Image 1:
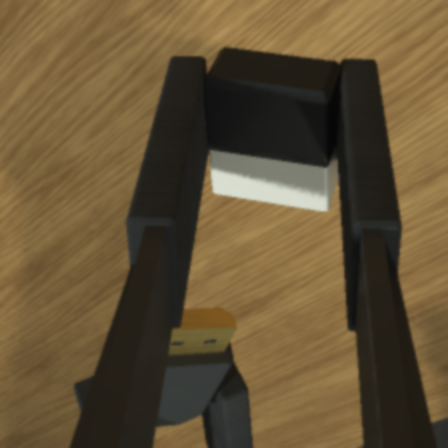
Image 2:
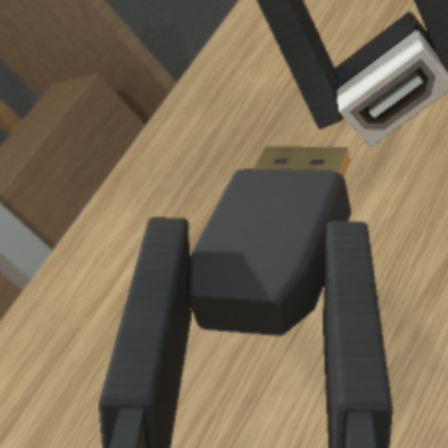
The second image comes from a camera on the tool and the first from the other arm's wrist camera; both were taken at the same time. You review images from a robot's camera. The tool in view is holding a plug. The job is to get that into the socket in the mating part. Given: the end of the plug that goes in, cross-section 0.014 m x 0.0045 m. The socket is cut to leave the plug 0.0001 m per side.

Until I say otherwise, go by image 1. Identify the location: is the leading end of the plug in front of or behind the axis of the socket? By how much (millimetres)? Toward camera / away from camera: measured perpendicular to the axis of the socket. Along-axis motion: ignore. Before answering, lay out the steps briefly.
Image 1: leading end at [198, 318], socket at [277, 182]
Image 2: leading end at [308, 156], socket at [396, 99]
Let g be the gap along the axis, d the offset away from image 1's camera, and s the offset to the right in image 1
s ≈ -15.6 mm
In image 1 it looks 23.4 mm out along the axis: 0.72 g - 0.69 d - 0.05 s = 23.4
In image 2 it looks 5.5 mm out along the axis: 0.38 g + 0.92 d - 0.05 s = 5.5
Solving: g = 26.0 mm, d = -5.6 mm
Final answer: In front, 5.6 mm
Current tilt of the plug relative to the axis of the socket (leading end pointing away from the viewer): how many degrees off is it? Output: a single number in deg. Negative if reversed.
-8
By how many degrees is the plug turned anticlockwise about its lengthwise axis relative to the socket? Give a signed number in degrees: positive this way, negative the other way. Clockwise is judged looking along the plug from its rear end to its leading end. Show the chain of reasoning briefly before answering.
Across its leading end, its midline runs from [160, 320] to [235, 316]
Matched to the socket, that would run from [162, 303] to [234, 334]
So it's rolled about 30° clockwise
Final answer: -30
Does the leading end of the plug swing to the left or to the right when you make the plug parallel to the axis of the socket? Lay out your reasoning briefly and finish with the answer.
Leading end at [198, 318]
20 mm back along its center line: [170, 372]
If it were straight, that would be at [207, 384]
The difference has a component of 35.8 px to the left
At about 5.24 px/mm, that's 35.8 / 5.24 = 6.8 mm
Its rear end leans asin(6.8 / 20) = 20° that way, so its leading end points to the right
Final answer: Left
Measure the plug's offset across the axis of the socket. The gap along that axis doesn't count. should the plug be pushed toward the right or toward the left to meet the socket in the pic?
toward the right
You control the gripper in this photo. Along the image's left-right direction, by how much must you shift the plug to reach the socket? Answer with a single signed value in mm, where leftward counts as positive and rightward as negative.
-15.6 mm
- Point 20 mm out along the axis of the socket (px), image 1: [280, 262]
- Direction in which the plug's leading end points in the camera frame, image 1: [0.34, -0.70, -0.63]
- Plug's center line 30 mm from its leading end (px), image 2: [251, 284]
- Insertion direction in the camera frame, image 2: [0.00, -0.47, 0.88]
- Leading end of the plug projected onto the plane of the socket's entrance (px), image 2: [307, 97]
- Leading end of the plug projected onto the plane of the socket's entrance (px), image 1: [184, 216]
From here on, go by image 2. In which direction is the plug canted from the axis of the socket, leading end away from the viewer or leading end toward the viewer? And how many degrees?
Toward, 11°
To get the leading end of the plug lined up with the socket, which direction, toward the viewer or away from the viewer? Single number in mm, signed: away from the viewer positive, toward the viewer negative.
2.9
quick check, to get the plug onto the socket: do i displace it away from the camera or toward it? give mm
away from the camera, 2.9 mm
